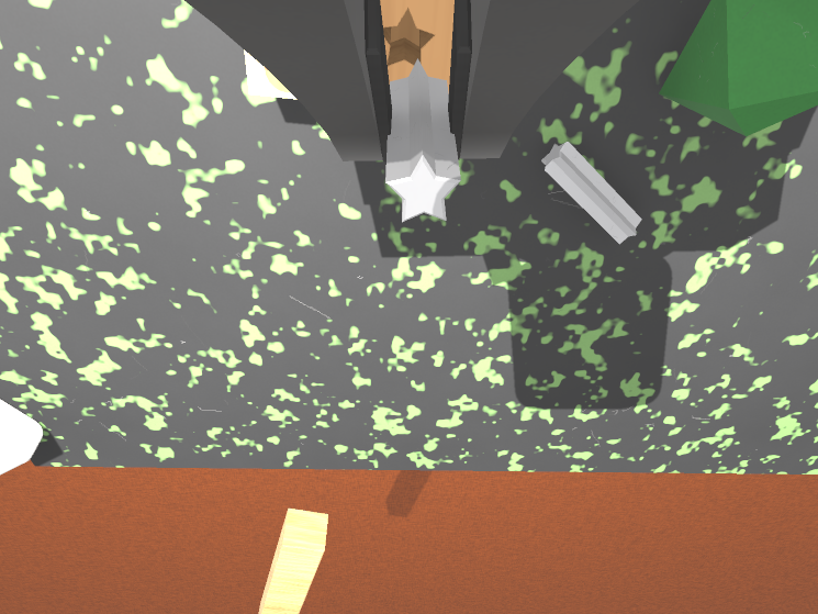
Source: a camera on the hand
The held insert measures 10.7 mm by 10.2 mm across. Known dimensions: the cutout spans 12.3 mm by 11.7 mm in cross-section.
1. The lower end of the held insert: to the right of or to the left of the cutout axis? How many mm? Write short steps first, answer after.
Leading end at (418, 90), cutout at (405, 42)
Gap along the axis ≈ 27.2 mm
Pushed straight in, it lands at (416, 45)
Its miss has a component of 10.4 px right
Scale that way ≈ 4.52 px/mm
Offset = 10.4 / 4.52 = 2.3 mm
Final answer: Right, 2.3 mm

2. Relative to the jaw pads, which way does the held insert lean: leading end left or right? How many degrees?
Left, 1°

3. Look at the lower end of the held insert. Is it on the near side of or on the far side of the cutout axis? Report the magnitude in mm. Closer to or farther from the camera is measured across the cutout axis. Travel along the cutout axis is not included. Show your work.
Leading end at (418, 90), cutout at (405, 42)
Gap along the axis ≈ 27.2 mm
Pushed straight in, it lands at (416, 45)
Its miss has a component of 3.5 px to the far side
Scale that way ≈ 5.07 px/mm
Offset = 3.5 / 5.07 = 0.7 mm
Final answer: Far side, 0.7 mm

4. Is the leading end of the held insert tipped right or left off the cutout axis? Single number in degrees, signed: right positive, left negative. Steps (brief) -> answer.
Leading end at (418, 90)
30 mm back along its center line: (422, 160)
If it were straight, that would be at (422, 160)
The difference has a component of 0.0 px right
At about 6.44 px/mm, that's 0.0 / 6.44 = 0.0 mm
Its tail end leans asin(0.0 / 30) = 0° that way
Final answer: 0

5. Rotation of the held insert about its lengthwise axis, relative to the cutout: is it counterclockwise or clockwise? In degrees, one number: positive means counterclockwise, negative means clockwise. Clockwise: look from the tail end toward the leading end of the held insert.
+7

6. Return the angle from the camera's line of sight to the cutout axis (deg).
15°

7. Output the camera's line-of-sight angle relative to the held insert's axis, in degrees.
19°

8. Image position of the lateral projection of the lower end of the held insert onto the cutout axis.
(406, 86)
